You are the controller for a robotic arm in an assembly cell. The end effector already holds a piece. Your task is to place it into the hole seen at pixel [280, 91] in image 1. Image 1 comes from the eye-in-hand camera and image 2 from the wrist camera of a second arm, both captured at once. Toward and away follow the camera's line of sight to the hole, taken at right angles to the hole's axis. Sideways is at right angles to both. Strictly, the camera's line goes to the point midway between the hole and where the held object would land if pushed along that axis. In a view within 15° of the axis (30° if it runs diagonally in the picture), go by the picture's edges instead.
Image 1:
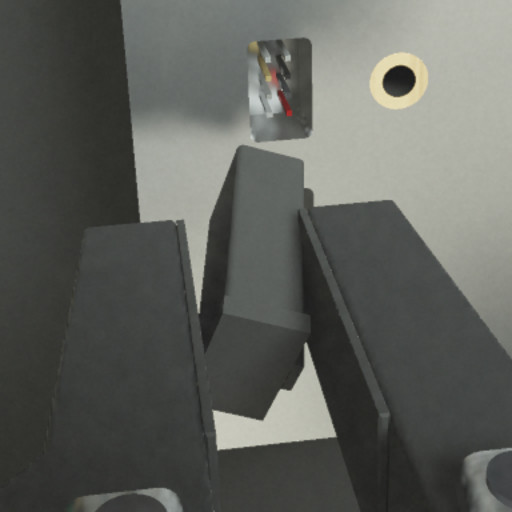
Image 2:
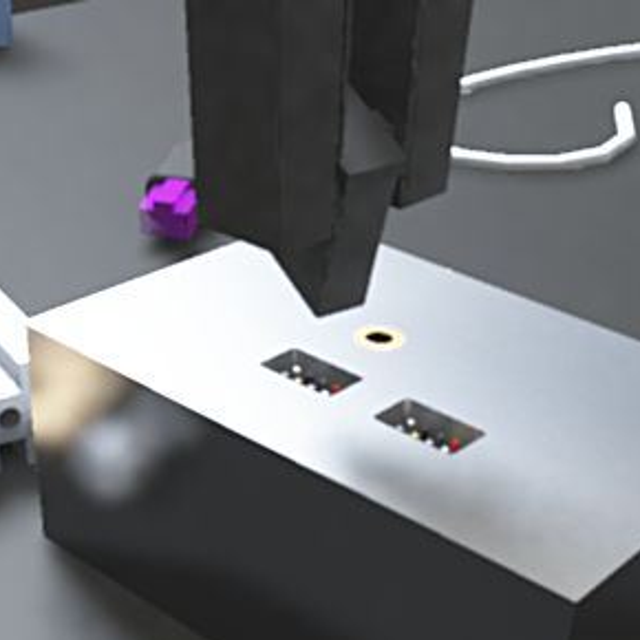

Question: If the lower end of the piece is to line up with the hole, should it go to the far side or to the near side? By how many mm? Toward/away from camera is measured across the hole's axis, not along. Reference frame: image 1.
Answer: Near side, 3 mm

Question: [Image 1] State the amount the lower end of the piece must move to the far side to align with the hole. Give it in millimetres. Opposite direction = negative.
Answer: -3

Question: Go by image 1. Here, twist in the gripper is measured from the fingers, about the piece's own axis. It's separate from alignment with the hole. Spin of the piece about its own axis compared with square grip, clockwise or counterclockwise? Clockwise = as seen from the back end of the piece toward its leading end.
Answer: Clockwise

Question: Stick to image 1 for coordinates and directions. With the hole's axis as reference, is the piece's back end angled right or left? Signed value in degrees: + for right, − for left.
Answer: -16

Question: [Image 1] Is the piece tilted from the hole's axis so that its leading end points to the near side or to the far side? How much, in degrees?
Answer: Near side, 14°

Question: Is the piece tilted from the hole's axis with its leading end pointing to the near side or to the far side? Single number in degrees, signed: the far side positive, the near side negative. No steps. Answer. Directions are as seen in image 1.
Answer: -14

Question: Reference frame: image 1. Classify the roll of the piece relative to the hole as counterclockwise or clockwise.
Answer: Clockwise

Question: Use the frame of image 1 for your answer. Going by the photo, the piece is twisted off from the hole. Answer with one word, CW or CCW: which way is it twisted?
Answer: CW
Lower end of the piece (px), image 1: [255, 191]
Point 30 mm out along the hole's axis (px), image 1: [330, 196]
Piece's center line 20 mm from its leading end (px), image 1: [246, 337]
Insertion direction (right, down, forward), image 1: [-0.10, -0.36, 0.93]
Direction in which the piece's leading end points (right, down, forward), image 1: [0.08, -0.63, 0.77]
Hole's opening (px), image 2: [310, 371]
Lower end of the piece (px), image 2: [316, 279]
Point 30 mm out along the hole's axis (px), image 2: [321, 160]
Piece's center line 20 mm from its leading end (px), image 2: [342, 152]
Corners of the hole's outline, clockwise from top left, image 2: [255, 364], [294, 346], [366, 378], [328, 398]
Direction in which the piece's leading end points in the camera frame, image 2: [-0.16, 0.57, 0.80]
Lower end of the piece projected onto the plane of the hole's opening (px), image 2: [310, 398]
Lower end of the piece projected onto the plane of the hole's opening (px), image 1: [236, 132]

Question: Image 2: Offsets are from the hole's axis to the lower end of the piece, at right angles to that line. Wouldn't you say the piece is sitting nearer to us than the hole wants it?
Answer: Yes
